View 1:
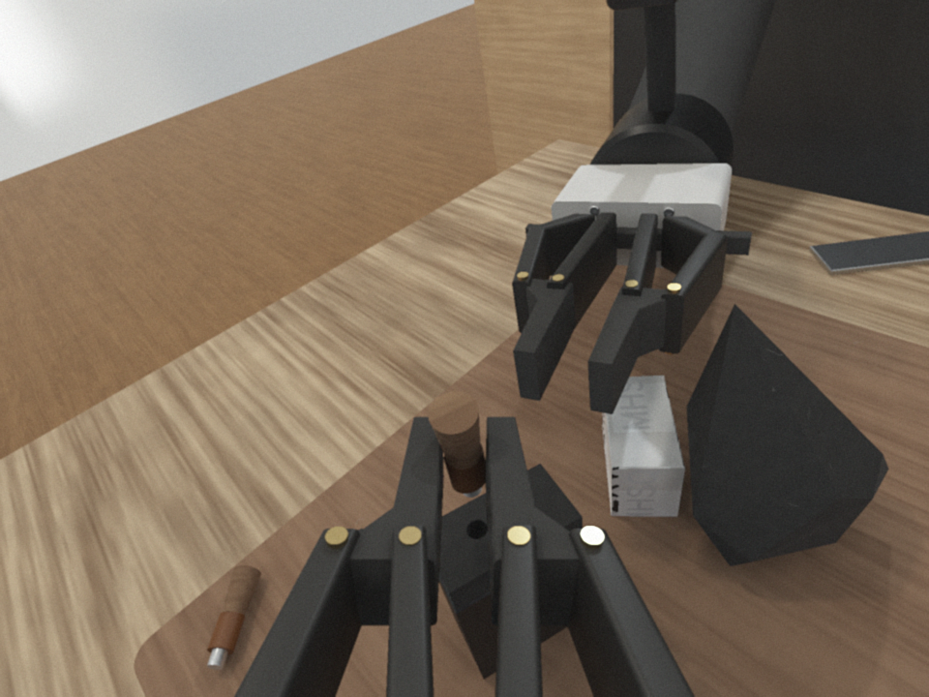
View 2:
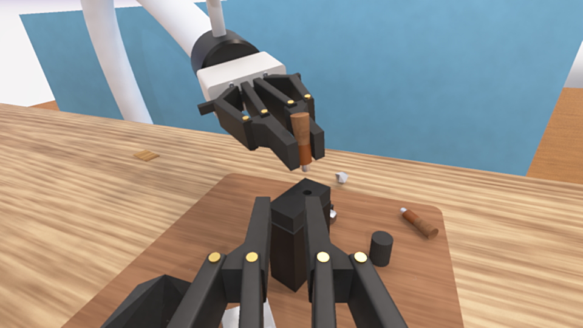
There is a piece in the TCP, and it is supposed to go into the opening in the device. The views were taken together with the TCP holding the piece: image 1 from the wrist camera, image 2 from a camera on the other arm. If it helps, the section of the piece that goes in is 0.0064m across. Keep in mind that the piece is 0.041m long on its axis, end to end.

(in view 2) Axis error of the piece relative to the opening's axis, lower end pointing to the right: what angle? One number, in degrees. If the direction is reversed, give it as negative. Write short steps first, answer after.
Lower end at (306,170)
30 mm back along its center line: (301,130)
If it were straight, that would be at (305,131)
The difference has a component of 4.6 px to the left
At about 1.49 px/mm, that's 4.6 / 1.49 = 3.1 mm
Its upper end leans asin(3.1 / 30) = 6° that way, so its lower end points to the right
=> 6
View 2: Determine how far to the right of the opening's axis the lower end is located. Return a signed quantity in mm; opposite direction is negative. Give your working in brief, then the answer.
Lower end at (306,170), opening at (307,192)
Gap along the axis ≈ 20.5 mm
Pushed straight in, it lands at (306,194)
Its miss has a component of 0.9 px to the left
Scale that way ≈ 1.33 px/mm
Offset = 0.9 / 1.33 = 0.7 mm
=> -0.7
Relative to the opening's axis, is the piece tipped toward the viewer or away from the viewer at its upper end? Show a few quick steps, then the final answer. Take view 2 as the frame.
If it were straight, the piece would be seen about 60° from end-on
It's seen about 66° from end-on
Its upper end leans 66 - 60 = 6° away from the viewer, so its lower end points toward the viewer
=> Away
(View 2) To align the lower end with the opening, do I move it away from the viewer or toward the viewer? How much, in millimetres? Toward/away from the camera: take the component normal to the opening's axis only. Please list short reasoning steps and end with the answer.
View 2: lower end at (306,170), opening at (307,192)
View 1: lower end at (471,488), opening at (477,529)
Let g be the gap along the axis, d the offset away from view 2's camera, and s the offset to the right in view 2
s ≈ -0.7 mm
In view 2 it looks 15.7 mm out along the axis: 0.83 g + 0.56 d = 15.7
In view 1 it looks 11.7 mm out along the axis: 0.52 g - 0.64 d + 0.57 s = 11.7
Solving: g = 20.5 mm, d = -2.3 mm
=> 2.3 mm away
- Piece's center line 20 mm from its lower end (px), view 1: (463,454)
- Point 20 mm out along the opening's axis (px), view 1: (466,494)
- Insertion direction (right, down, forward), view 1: [0.17, 0.74, 0.65]
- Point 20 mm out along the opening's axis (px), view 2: (307,169)
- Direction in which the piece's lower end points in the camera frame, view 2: [0.13, 0.92, 0.37]
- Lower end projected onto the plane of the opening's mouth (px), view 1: (481,524)
